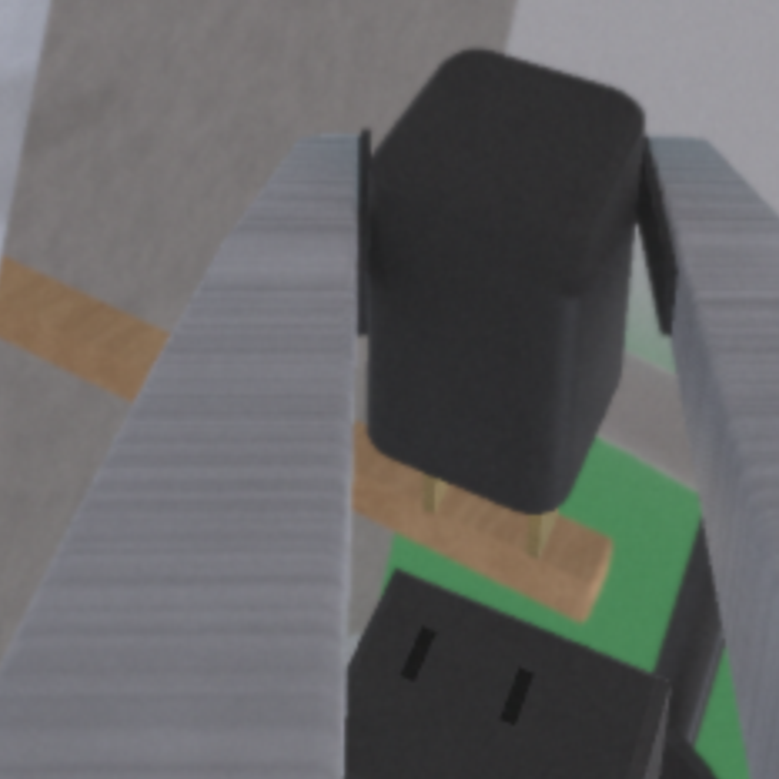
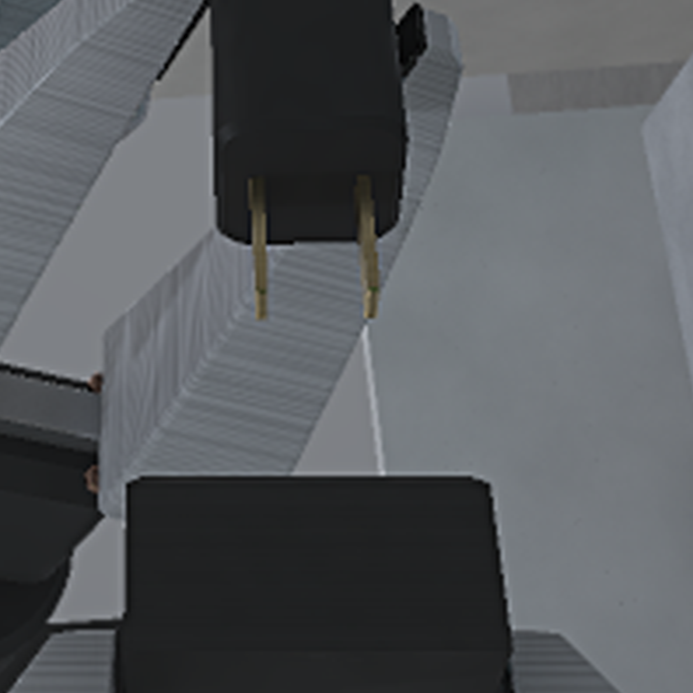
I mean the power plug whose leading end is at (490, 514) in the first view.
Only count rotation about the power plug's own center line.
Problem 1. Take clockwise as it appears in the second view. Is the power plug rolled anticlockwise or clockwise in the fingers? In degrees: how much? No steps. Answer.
Anticlockwise, 26 deg

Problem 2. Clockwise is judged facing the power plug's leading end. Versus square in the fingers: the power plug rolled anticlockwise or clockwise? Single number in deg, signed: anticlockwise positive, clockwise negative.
26

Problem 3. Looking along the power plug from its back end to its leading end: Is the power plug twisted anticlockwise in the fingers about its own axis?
No
